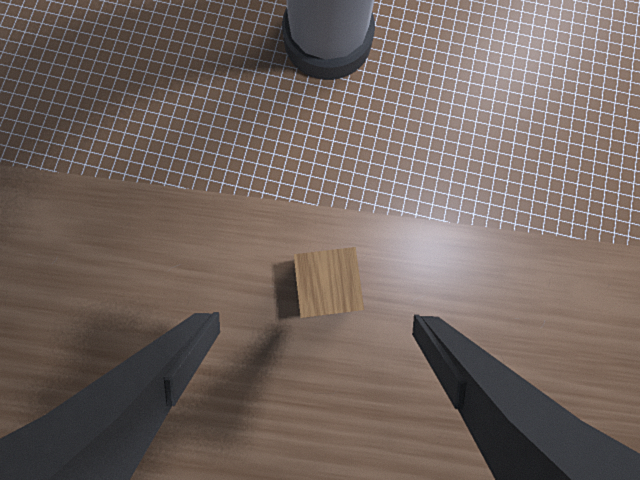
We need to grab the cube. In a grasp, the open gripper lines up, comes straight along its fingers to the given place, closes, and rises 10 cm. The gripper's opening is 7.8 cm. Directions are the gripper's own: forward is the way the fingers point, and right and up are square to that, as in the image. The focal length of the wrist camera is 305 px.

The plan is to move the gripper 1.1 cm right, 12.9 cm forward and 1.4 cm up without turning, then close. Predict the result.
The fingers miss it, and close on air.

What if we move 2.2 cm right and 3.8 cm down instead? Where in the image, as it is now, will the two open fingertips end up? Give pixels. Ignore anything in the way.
(275, 403) and (455, 405)

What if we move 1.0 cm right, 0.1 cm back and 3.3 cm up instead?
(242, 243) and (447, 246)

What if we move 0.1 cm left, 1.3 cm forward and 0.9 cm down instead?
(228, 326) and (400, 328)

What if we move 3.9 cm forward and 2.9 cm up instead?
(241, 232) and (394, 234)

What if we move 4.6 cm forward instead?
(246, 282) and (387, 284)

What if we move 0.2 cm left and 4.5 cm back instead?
(160, 402) and (457, 406)

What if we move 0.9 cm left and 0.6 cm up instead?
(195, 307) and (390, 310)

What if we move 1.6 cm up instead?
(217, 283) and (415, 286)
